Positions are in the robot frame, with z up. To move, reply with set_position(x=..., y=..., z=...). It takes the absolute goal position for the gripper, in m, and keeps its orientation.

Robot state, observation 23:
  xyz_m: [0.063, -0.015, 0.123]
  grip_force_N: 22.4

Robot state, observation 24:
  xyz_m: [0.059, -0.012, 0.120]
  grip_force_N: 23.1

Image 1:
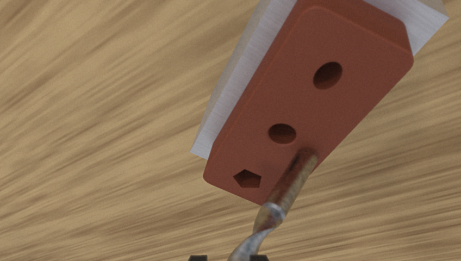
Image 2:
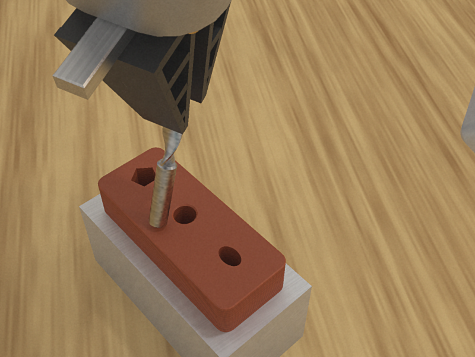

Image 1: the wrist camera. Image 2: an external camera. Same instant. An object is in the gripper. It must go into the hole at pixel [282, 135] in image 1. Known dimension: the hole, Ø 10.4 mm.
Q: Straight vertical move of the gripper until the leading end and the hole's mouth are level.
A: set_position(x=0.059, y=-0.012, z=0.119)

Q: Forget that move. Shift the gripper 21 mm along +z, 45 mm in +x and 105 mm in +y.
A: set_position(x=0.104, y=0.093, z=0.141)
